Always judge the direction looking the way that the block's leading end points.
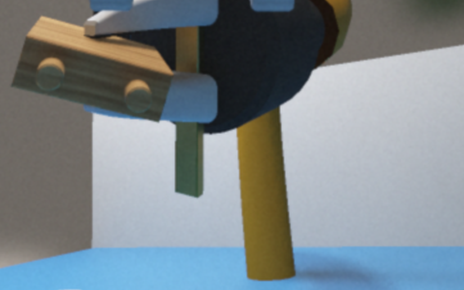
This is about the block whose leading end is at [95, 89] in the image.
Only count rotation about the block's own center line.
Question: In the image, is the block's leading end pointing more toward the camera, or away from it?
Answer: toward

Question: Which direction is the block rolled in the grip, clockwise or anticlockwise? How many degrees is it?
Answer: 16° anticlockwise
